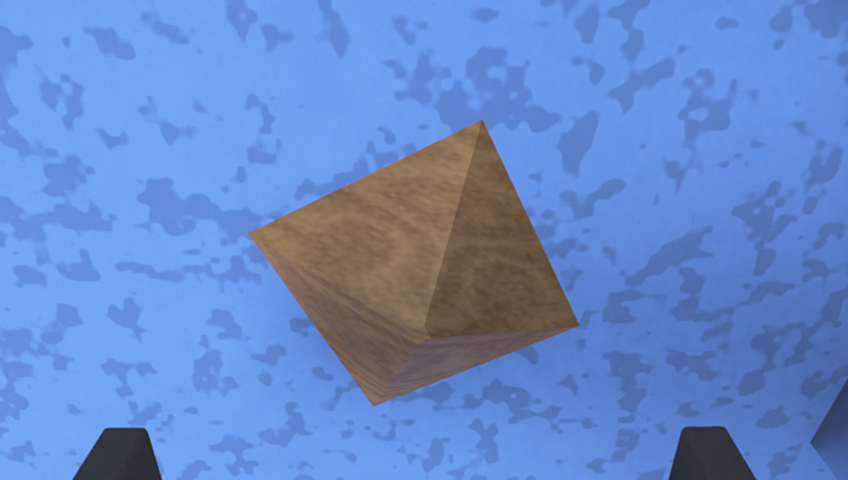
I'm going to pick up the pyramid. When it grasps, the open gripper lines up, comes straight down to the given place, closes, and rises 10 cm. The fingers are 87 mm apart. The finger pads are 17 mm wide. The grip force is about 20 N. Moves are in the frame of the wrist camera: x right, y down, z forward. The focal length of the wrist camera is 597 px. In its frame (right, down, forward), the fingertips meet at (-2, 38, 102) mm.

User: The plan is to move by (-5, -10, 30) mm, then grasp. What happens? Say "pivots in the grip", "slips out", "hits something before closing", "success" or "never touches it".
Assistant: slips out

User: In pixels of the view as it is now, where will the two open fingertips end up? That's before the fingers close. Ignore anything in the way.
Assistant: (197, 366) and (592, 365)

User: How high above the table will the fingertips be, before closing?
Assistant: 12 mm

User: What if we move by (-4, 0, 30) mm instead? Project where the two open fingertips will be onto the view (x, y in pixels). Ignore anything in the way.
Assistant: (202, 410) and (598, 409)

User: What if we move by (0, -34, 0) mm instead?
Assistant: (159, 259) and (671, 257)

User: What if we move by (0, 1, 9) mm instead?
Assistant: (181, 449) and (650, 448)

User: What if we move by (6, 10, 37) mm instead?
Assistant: (255, 444) and (629, 443)

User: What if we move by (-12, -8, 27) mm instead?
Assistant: (157, 380) and (562, 379)

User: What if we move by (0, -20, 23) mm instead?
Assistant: (208, 325) and (625, 324)
